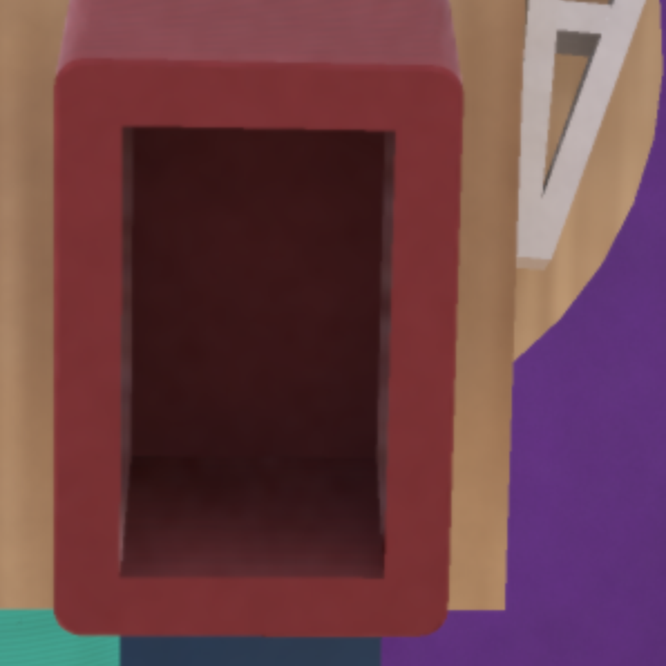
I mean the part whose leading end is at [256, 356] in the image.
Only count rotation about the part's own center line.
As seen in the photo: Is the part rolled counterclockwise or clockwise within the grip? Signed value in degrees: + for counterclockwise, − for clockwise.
+5
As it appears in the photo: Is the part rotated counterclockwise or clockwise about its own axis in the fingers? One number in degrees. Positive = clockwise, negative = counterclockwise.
-5
